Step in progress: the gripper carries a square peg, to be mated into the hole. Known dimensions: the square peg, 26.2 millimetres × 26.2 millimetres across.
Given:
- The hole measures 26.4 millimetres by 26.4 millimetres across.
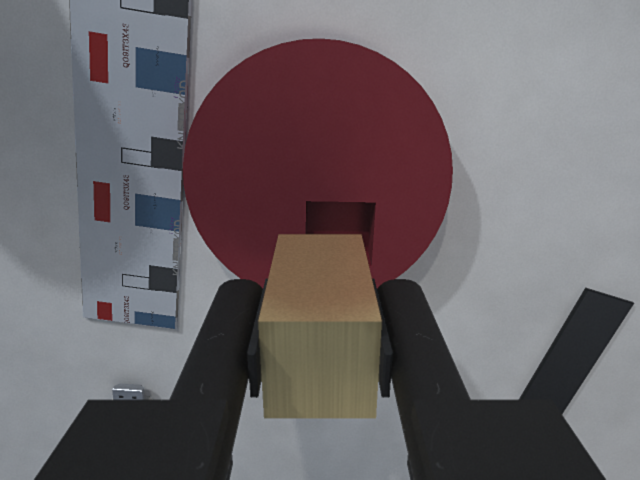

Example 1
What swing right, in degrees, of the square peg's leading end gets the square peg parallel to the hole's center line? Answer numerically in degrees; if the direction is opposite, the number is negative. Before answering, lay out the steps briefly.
Leading end at (319, 271)
50 mm back along its center line: (319, 367)
If it were straight, that would be at (319, 367)
The difference has a component of 0.0 px right
At about 4.42 px/mm, that's 0.0 / 4.42 = 0.0 mm
Its back end leans asin(0.0 / 50) = 0° that way
So: 0
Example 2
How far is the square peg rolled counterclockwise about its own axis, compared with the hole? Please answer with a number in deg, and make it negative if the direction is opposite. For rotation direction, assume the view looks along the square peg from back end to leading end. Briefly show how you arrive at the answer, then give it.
Across its leading end, its midline runs from (280, 271) to (359, 271)
Matched to the hole, that would run from (280, 270) to (359, 272)
So it's rolled about 1° counterclockwise
So: +1
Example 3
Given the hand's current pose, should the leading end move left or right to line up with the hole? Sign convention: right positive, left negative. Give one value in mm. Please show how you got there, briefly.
Leading end at (319, 271), hole at (339, 234)
Gap along the axis ≈ 30.4 mm
Pushed straight in, it lands at (319, 237)
Its miss has a component of 19.9 px left
Scale that way ≈ 2.57 px/mm
Offset = 19.9 / 2.57 = 7.7 mm
So: +7.7
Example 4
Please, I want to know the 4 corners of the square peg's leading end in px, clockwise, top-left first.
(278, 234), (361, 234), (358, 306), (281, 306)
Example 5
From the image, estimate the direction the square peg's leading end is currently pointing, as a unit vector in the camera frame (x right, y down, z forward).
[0.00, -0.37, 0.93]
